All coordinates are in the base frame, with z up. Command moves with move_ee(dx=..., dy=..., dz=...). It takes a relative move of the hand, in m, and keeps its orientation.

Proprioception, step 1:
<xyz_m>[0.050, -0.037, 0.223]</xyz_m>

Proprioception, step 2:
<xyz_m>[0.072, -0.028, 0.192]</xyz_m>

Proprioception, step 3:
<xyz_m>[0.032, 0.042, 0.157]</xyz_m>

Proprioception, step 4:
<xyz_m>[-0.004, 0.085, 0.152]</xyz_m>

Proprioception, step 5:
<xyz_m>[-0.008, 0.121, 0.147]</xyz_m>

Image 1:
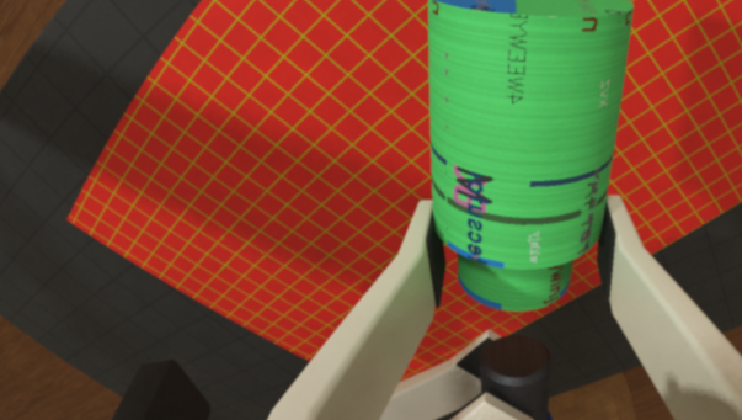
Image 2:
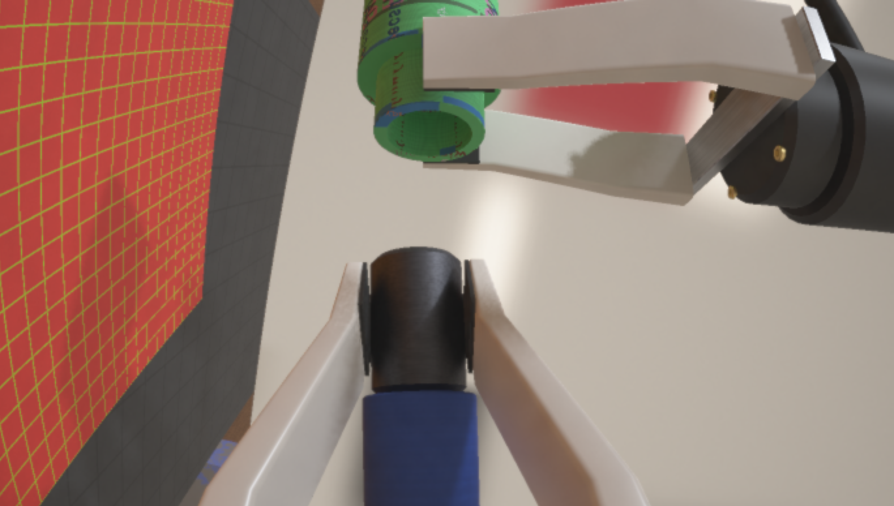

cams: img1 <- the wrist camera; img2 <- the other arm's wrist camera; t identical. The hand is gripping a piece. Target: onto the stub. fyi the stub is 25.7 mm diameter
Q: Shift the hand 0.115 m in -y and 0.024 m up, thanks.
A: move_ee(dx=0.000, dy=-0.115, dz=0.024)
